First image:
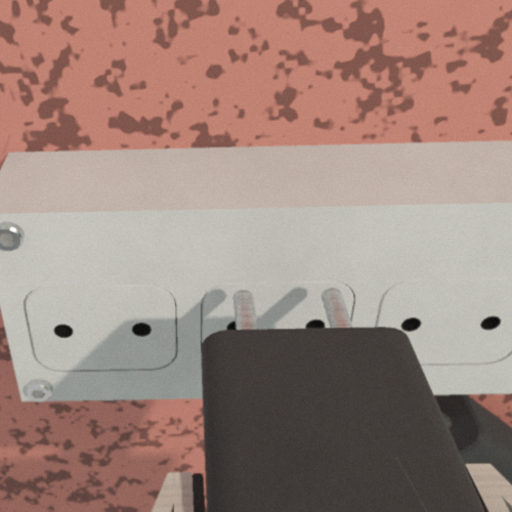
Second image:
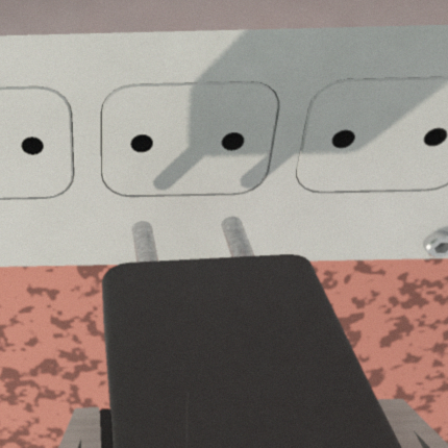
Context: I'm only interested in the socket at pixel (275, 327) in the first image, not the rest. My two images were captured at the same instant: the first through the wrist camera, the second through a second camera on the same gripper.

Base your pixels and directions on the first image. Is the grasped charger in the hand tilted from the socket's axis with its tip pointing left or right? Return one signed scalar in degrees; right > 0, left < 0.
1

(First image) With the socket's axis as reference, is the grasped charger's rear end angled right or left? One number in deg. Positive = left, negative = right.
1

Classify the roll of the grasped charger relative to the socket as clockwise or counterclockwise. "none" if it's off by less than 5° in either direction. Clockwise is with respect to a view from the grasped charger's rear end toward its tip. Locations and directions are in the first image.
none

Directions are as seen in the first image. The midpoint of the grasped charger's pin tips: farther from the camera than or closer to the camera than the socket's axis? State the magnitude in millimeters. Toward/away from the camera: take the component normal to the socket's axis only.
closer, 16.3 mm
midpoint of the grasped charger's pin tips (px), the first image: (286, 294)
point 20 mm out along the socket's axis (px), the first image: (291, 399)
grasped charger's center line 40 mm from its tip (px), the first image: (326, 476)
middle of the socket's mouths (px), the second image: (187, 142)
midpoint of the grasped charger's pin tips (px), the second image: (186, 224)
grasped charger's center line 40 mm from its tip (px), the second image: (234, 408)
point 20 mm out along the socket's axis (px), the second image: (205, 208)
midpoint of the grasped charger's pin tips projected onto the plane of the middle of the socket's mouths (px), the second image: (181, 203)
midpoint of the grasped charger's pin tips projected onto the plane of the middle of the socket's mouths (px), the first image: (281, 274)

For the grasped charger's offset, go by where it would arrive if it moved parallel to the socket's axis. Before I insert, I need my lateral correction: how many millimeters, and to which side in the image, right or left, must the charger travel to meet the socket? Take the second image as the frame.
4.5 mm, right

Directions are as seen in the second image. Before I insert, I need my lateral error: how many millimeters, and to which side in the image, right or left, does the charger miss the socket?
4.5 mm, left
